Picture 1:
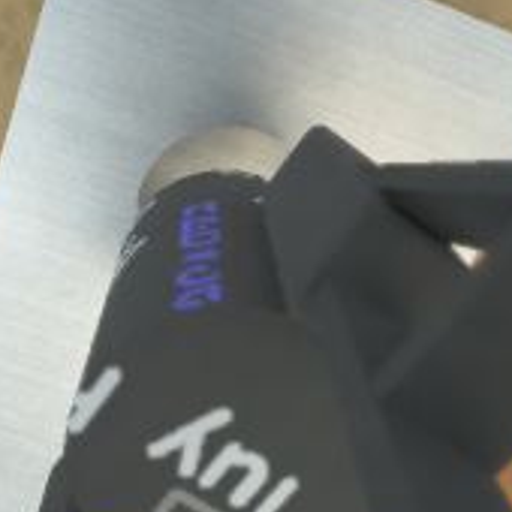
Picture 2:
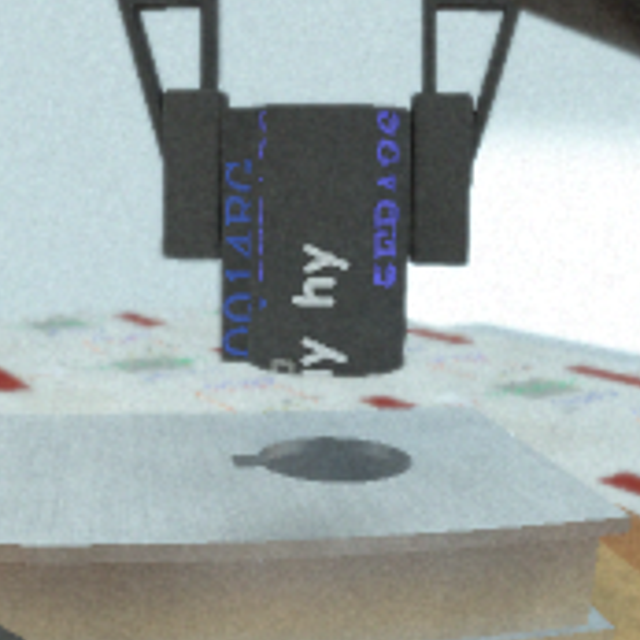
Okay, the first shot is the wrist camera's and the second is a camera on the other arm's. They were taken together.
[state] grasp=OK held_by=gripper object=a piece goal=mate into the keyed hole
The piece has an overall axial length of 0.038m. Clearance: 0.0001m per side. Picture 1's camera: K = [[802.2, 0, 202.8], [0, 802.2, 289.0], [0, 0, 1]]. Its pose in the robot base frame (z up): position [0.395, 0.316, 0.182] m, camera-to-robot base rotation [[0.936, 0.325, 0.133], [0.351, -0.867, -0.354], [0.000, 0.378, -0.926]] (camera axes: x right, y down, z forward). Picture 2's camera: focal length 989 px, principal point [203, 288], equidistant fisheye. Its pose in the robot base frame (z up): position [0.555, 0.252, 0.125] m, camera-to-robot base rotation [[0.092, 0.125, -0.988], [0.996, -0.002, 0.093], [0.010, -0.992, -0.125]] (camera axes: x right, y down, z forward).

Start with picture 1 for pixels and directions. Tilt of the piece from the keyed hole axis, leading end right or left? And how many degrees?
0°
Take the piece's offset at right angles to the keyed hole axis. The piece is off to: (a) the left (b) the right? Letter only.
a
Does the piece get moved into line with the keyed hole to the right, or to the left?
right
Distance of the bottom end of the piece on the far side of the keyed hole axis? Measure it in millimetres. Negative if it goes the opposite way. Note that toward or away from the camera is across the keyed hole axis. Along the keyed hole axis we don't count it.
2
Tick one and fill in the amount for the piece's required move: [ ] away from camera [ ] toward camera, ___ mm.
Toward camera, 2 mm
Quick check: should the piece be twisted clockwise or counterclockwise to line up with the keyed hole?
counterclockwise
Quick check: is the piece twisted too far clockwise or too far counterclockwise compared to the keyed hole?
clockwise
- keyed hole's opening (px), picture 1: [227, 218]
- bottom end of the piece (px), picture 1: [223, 271]
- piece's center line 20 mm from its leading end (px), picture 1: [227, 348]
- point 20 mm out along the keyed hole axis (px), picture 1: [232, 271]
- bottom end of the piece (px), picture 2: [326, 361]
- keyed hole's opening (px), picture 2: [334, 458]
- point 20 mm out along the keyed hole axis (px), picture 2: [339, 332]
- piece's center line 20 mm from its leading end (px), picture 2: [329, 230]
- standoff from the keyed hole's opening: 15 mm
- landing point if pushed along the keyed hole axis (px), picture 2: [322, 458]
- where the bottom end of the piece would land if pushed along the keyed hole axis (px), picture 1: [221, 230]
